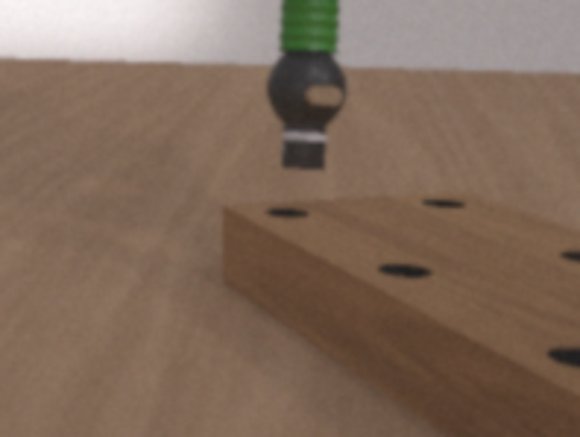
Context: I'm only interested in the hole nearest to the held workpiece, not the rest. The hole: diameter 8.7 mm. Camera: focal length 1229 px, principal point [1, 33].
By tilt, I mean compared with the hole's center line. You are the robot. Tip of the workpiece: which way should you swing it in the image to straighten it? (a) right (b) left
a

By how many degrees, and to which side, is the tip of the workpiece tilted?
2° to the left

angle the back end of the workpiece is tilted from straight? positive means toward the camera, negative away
-11°

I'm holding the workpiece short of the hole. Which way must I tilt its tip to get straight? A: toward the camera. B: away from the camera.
B

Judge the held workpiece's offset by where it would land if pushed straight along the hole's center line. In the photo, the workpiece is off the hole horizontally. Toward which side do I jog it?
The left side
